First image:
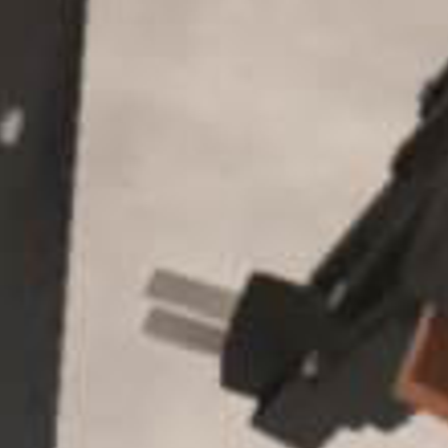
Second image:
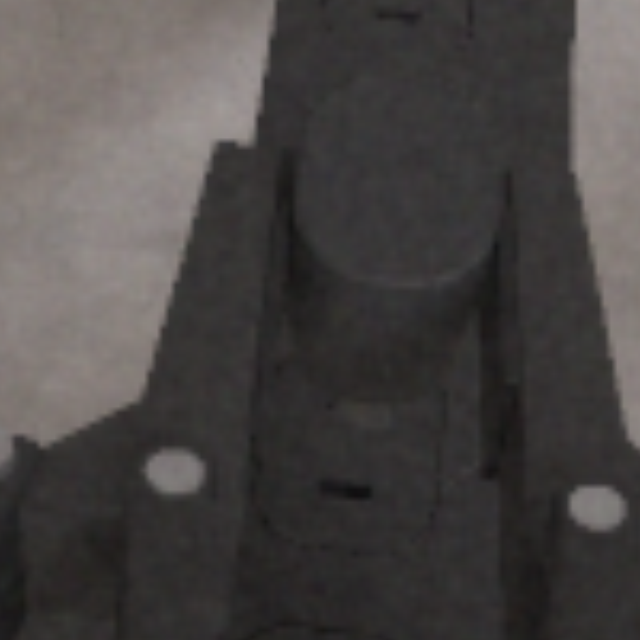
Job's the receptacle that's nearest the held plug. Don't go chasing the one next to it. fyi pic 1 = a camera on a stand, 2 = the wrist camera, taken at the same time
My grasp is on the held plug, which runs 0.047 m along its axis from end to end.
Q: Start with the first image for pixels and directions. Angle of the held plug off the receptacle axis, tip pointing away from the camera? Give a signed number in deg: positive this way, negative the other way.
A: 1
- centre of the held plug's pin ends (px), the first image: (148, 301)
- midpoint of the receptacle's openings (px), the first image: (39, 265)
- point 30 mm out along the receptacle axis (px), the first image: (185, 312)
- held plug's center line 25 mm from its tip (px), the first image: (270, 340)
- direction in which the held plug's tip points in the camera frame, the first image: [-0.93, -0.33, 0.16]
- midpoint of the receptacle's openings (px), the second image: (350, 446)
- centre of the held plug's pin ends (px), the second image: (364, 375)
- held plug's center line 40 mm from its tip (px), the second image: (393, 208)
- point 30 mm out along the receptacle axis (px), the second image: (368, 348)
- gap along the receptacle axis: 22.4 mm
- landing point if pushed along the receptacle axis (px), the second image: (351, 446)
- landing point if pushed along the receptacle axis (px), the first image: (39, 265)
